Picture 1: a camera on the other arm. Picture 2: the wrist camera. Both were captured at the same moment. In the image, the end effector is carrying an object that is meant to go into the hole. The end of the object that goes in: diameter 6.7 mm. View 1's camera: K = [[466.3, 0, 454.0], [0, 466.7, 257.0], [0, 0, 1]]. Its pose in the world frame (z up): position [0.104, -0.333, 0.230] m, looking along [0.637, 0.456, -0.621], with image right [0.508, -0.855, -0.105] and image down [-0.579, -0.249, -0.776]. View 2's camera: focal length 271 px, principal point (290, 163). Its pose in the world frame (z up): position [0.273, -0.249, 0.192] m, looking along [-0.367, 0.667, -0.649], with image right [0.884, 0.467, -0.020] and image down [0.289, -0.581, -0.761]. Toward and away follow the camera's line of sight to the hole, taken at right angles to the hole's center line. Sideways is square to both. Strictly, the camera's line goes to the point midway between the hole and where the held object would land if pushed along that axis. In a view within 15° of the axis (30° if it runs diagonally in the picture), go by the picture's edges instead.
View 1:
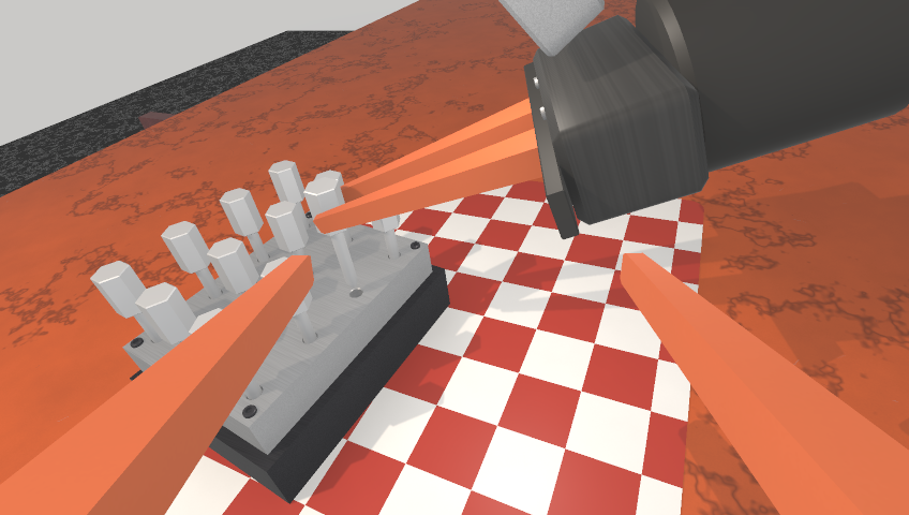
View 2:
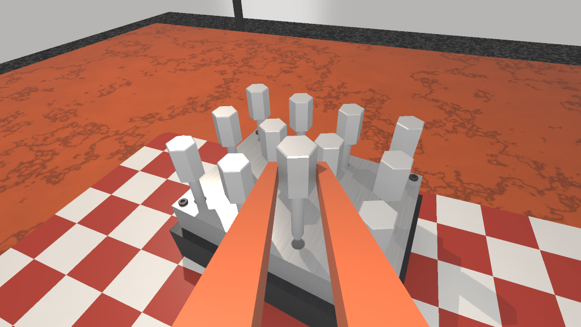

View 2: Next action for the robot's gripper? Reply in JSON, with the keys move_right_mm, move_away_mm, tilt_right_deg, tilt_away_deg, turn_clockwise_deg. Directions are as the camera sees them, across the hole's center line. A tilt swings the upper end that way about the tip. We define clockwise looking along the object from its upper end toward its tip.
{"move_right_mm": 0.3, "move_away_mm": 0.0, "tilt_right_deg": 0, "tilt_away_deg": 0, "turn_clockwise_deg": 0}
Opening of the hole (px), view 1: (356, 292)
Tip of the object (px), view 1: (353, 285)
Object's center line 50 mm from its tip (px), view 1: (328, 209)
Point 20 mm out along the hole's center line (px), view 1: (347, 265)
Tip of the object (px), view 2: (297, 237)
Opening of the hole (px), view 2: (298, 243)
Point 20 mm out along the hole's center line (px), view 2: (298, 221)
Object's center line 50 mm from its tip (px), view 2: (297, 170)
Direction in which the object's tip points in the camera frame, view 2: [0.02, 0.76, 0.65]
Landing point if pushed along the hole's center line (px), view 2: (297, 243)
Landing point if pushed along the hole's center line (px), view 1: (355, 293)
